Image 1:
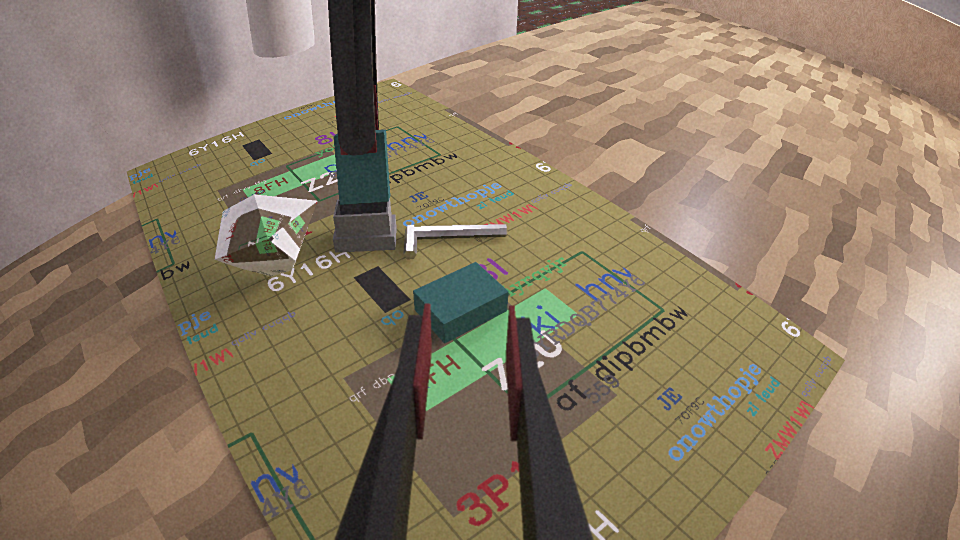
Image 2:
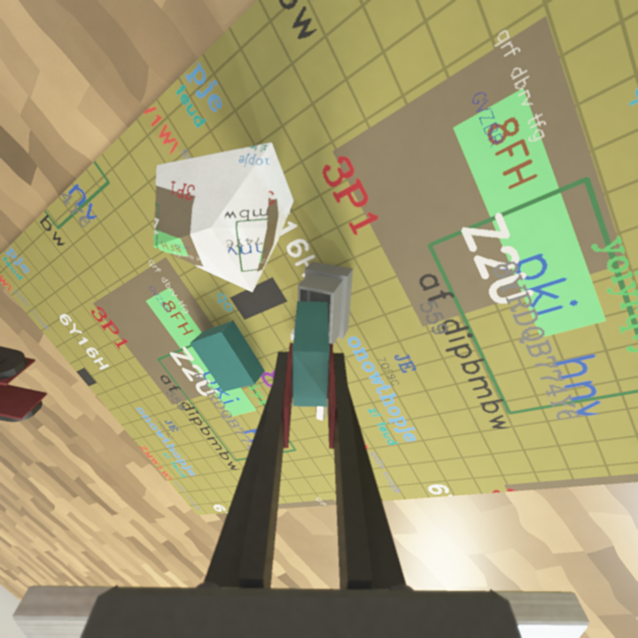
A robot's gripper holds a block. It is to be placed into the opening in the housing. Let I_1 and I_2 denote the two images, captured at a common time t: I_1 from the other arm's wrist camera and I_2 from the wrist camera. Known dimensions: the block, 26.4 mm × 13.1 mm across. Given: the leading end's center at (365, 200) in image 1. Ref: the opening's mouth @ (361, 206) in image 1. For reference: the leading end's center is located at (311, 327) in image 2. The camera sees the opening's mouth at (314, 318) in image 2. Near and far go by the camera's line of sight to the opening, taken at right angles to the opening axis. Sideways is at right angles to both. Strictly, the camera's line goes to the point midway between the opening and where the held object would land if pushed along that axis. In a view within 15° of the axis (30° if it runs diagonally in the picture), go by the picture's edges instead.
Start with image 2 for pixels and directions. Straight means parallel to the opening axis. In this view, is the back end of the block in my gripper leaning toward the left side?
No
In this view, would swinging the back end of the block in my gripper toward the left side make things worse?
No
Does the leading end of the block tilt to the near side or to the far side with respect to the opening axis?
Far side
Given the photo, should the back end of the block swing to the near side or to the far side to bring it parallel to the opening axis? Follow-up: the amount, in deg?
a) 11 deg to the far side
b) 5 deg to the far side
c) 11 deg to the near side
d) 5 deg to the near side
a
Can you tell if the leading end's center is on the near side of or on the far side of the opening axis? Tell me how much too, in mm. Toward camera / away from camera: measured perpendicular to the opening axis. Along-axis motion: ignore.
2.1 mm to the far side
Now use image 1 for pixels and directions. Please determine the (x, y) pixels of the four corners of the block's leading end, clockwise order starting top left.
(343, 199), (390, 196), (388, 201), (339, 205)
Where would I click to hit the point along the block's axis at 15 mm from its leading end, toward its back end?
(363, 173)
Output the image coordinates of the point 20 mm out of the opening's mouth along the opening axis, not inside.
(357, 174)
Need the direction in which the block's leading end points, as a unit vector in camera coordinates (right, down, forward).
[0.03, 0.93, 0.37]
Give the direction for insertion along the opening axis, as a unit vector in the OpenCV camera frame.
[-0.02, 0.75, 0.66]
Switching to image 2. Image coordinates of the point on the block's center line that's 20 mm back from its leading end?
(310, 353)
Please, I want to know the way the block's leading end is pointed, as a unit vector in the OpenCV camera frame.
[0.00, -0.51, 0.86]
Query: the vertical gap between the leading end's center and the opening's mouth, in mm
3.6
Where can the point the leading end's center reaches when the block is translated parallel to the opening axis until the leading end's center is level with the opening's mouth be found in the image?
(314, 323)
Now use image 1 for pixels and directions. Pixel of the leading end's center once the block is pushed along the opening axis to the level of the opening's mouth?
(366, 205)
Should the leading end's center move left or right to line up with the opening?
Left
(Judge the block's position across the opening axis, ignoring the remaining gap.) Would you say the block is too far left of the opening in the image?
No
